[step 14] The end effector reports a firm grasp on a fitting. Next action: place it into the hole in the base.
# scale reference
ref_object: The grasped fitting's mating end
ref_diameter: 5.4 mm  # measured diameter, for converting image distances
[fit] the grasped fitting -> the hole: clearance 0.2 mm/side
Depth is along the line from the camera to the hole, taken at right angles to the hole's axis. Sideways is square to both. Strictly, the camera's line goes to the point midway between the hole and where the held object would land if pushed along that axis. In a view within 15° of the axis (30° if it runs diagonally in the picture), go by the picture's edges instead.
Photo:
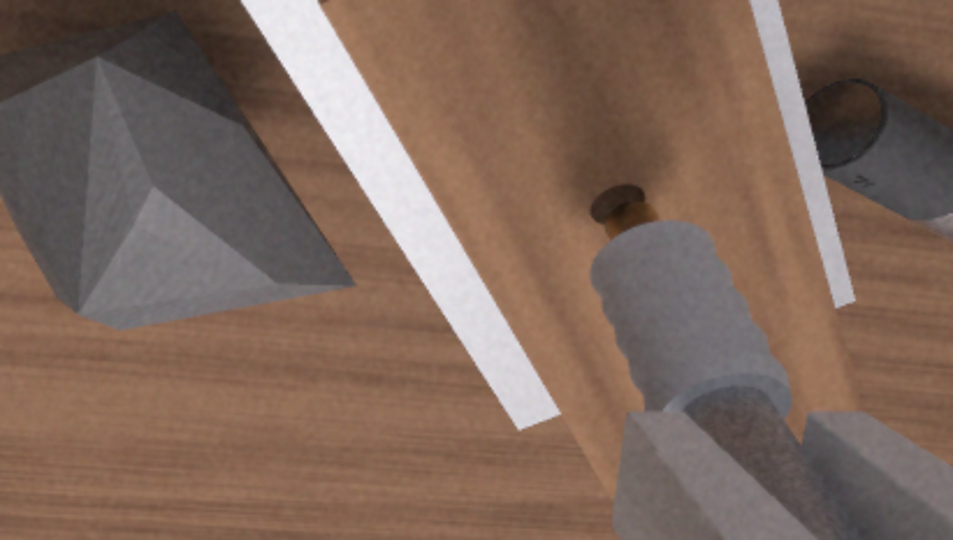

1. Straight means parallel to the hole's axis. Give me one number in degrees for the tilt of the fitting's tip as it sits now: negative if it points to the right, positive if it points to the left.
-4°

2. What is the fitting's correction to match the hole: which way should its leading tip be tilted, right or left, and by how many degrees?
Left, 4 degrees

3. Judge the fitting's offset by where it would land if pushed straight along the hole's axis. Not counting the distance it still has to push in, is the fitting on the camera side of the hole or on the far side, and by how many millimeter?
On the far side, 1.2 mm.

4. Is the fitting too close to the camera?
No.
